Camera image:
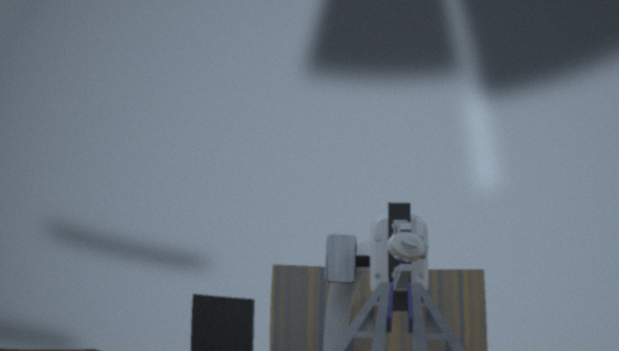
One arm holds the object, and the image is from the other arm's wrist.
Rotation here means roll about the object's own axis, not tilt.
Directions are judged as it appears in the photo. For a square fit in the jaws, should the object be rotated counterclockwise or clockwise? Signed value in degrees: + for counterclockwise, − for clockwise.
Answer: 19.5
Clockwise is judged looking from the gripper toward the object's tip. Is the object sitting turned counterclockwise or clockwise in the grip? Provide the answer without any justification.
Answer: Counterclockwise
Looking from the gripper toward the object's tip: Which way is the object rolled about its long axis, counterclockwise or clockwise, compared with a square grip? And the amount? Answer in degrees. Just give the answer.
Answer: 19.5° counterclockwise
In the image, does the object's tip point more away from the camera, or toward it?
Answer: Toward
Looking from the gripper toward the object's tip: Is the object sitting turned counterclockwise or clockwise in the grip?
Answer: Counterclockwise
